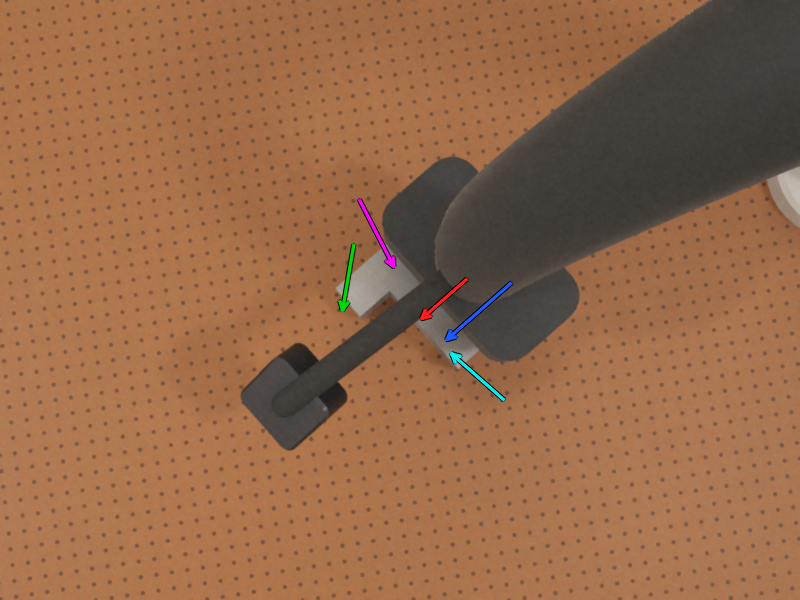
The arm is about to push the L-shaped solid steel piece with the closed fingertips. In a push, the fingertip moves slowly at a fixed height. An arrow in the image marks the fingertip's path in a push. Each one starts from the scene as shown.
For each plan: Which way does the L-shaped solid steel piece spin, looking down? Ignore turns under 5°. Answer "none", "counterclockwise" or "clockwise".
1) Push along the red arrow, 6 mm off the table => clockwise
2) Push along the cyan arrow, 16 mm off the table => none
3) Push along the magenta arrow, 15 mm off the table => none
